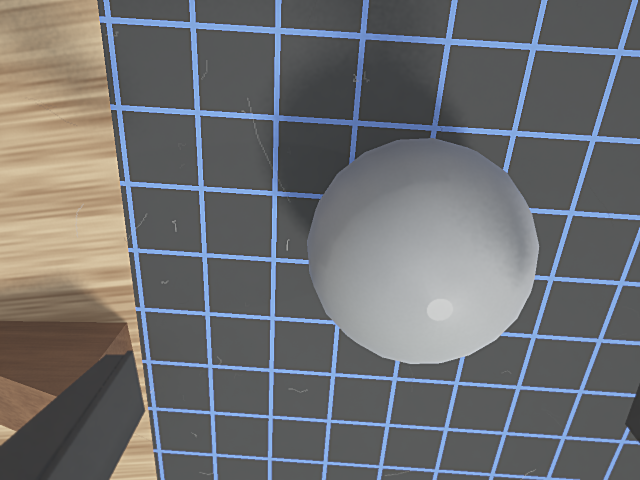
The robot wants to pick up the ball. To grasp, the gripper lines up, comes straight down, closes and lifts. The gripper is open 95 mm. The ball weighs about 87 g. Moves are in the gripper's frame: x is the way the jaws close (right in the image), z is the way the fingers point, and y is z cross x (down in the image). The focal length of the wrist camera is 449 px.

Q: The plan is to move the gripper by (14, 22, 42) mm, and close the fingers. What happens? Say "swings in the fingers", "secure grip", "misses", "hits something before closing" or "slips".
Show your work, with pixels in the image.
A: Open fingertips: (255, 344) and (576, 351)
Their height above the table: 44 mm
Way in: clear.
The fingers overlap it by 14 mm from their tips.
They meet a corner or a slope.
That's too steep for friction to hold.
Answer: slips

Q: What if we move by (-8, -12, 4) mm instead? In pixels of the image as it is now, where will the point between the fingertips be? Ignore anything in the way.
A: (344, 322)

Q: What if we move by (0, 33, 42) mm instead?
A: (364, 376)

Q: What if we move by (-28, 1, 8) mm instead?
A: (247, 361)

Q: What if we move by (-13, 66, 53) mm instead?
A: (322, 426)

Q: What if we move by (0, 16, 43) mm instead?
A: (366, 326)
